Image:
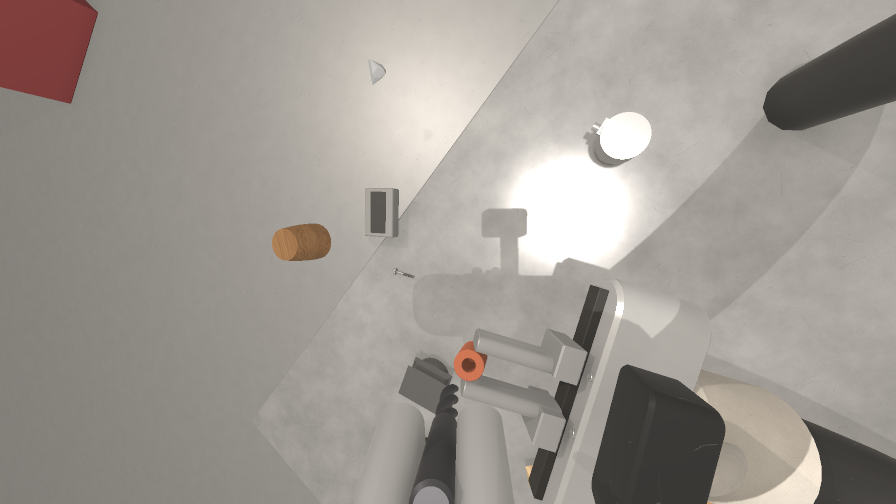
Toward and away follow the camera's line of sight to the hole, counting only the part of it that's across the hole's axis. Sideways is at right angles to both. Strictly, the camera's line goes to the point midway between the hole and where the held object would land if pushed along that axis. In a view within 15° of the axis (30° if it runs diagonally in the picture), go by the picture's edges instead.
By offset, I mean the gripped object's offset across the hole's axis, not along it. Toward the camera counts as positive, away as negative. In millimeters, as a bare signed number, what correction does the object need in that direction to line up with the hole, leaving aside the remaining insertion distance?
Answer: -2.9

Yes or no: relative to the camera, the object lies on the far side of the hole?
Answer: No

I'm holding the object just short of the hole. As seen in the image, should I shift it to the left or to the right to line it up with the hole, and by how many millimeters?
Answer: To the right, 2.6 mm

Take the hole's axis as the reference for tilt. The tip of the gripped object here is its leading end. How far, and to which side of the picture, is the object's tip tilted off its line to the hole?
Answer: 4° to the left

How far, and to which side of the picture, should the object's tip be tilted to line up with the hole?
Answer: 4° to the right

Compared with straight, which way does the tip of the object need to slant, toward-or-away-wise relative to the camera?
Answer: Toward the camera

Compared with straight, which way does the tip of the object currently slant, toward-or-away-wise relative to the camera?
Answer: Away from the camera

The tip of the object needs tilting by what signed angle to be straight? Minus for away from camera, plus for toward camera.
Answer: +13°
